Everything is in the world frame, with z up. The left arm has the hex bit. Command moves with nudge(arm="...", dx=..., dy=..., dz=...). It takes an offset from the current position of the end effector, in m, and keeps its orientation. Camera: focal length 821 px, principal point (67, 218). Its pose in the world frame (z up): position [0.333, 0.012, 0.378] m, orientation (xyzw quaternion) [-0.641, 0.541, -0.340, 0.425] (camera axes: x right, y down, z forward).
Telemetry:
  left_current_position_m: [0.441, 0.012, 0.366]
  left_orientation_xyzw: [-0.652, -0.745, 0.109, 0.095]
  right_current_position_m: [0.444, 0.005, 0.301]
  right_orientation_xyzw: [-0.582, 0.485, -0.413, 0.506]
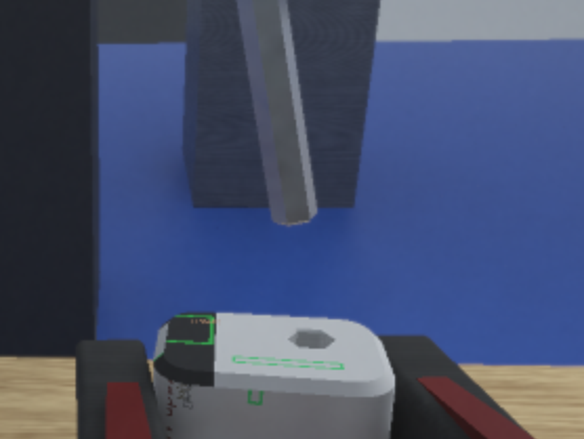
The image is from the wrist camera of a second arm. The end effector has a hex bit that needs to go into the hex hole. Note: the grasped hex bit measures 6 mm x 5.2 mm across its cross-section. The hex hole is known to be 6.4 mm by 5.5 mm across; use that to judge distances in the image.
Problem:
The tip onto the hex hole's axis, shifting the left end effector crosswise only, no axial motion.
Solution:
nudge(arm="left", dx=0.003, dy=-0.004, dz=0.000)

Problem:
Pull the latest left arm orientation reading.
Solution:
[-0.652, -0.745, 0.109, 0.095]
